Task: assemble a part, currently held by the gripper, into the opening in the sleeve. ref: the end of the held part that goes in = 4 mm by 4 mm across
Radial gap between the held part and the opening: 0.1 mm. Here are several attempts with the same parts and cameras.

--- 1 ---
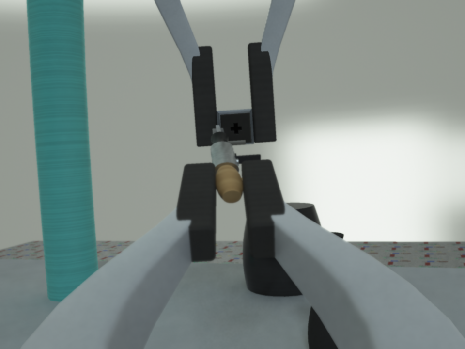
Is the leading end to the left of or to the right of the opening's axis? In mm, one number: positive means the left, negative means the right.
6.8
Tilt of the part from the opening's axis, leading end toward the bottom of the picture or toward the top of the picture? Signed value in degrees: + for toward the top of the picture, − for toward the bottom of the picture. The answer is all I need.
14

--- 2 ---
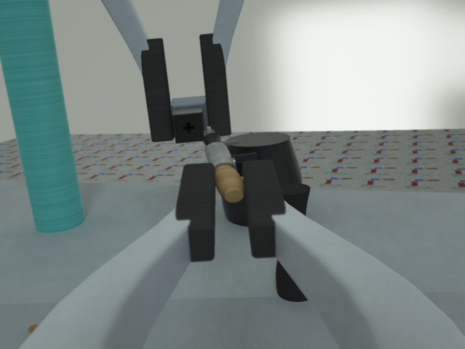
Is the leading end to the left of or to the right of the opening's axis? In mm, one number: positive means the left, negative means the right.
-7.5
